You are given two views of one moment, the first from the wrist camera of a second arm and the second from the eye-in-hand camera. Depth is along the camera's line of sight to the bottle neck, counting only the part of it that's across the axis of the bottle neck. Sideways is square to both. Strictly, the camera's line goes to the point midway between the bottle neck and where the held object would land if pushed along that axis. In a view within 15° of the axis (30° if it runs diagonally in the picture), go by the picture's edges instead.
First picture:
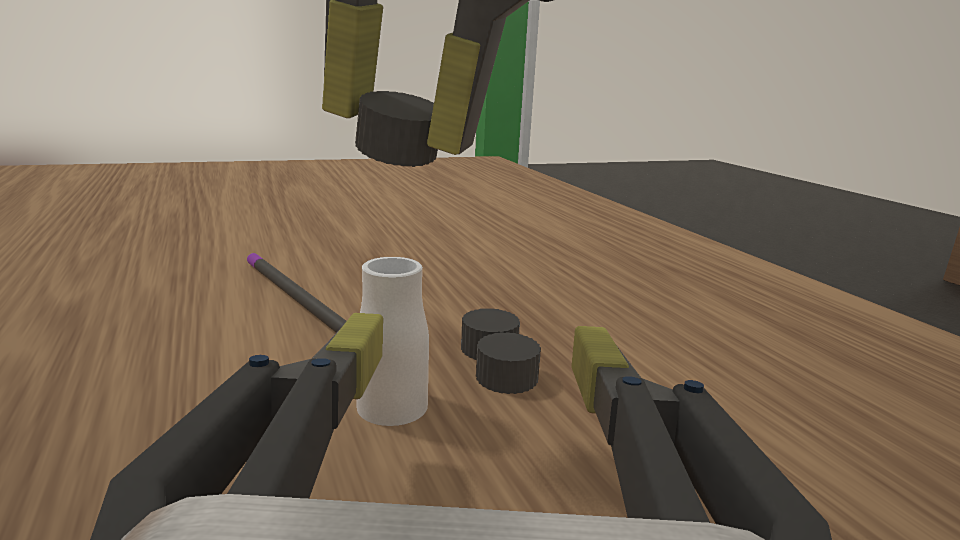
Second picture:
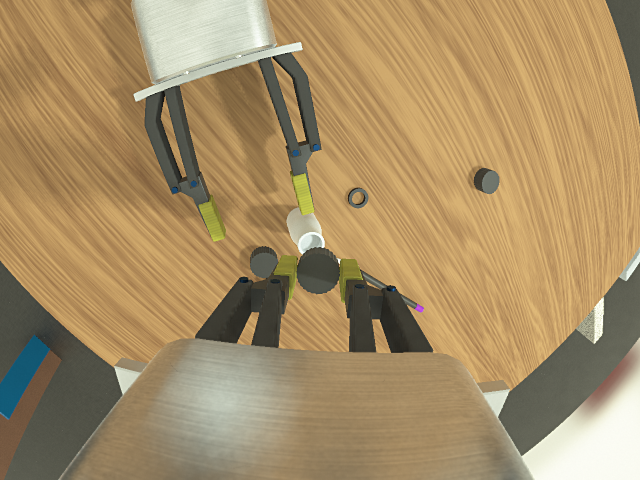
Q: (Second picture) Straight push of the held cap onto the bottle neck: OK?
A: No. Tilt the held cap's tail end 8 deg right and 13 deg away from the camera, pivoting on its leading end. Shift the held cap 1.4 mm right and 3.2 mm away from the camera. Then slide it straight on.
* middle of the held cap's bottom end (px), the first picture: (396, 149)
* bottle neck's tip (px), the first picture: (392, 265)
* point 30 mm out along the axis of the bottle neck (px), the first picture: (392, 180)
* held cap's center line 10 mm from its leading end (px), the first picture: (400, 119)
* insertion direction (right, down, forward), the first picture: [-0.05, 0.94, 0.33]
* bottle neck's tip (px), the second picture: (311, 244)
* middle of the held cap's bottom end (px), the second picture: (318, 266)
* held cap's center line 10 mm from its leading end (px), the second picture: (318, 271)
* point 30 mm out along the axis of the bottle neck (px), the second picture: (319, 262)
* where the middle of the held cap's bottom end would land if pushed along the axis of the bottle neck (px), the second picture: (308, 242)
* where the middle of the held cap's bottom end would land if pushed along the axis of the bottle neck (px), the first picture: (396, 268)
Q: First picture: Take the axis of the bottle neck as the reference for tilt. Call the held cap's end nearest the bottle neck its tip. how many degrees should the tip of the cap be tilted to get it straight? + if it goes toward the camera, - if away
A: +13°
